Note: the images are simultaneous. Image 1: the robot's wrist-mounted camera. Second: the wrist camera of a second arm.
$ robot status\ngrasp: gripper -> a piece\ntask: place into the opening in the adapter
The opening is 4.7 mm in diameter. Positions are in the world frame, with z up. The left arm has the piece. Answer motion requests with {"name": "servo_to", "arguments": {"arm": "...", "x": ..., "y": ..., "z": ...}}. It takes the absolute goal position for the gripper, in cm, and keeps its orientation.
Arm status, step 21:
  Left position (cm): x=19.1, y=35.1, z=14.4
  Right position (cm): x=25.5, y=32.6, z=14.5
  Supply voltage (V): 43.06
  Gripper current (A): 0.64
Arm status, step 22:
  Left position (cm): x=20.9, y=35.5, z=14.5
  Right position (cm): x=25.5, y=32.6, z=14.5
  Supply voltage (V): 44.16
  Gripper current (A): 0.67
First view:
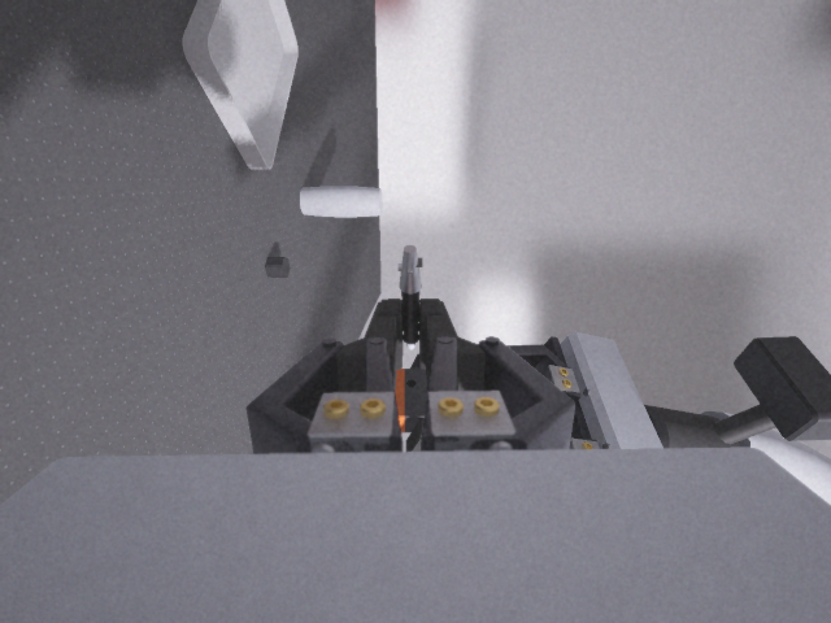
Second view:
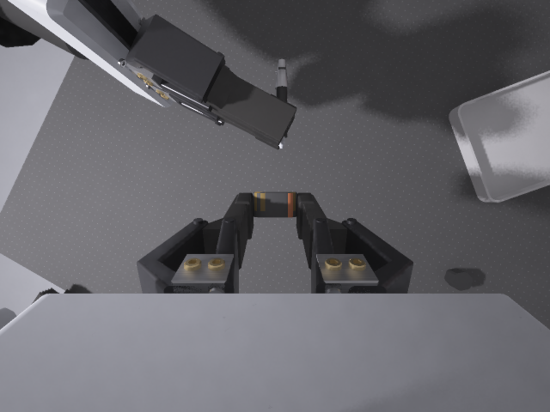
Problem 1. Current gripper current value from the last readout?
0.67 A

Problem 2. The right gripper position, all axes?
x=25.5, y=32.6, z=14.5

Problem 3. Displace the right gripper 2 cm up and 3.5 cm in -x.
{"name": "servo_to", "arguments": {"arm": "right", "x": 22.0, "y": 32.6, "z": 16.5}}
